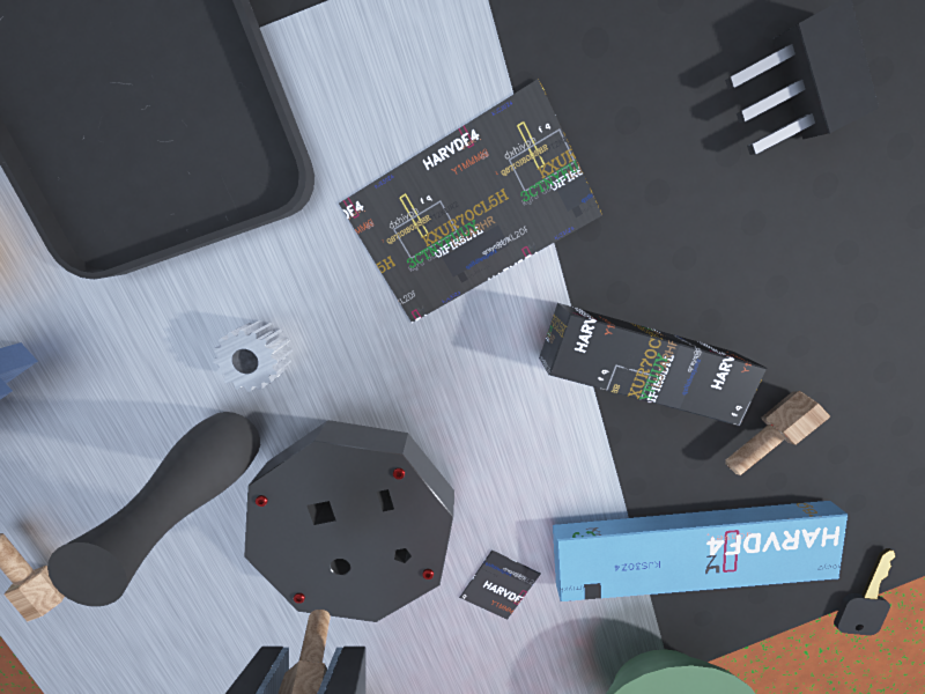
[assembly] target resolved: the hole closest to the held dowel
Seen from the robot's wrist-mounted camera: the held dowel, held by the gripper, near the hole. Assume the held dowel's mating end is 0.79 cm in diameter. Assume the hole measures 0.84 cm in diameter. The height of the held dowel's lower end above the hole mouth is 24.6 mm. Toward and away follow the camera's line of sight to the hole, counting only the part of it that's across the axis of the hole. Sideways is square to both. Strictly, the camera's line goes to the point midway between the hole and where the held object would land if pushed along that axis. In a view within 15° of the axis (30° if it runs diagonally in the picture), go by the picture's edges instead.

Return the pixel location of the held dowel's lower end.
[319, 615]
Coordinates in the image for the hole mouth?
[340, 567]
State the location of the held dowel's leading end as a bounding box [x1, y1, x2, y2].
[312, 609, 327, 621]
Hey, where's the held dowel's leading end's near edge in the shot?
[321, 609]
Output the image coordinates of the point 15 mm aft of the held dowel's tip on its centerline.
[312, 651]
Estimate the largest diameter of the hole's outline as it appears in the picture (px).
20
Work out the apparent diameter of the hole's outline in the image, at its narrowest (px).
16
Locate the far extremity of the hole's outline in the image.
[337, 574]
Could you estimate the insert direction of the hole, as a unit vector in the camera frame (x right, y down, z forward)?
[0.00, -0.27, 0.96]
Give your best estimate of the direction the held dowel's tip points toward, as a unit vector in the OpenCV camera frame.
[-0.13, -0.28, 0.95]
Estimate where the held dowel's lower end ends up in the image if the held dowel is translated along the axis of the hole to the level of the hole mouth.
[336, 567]
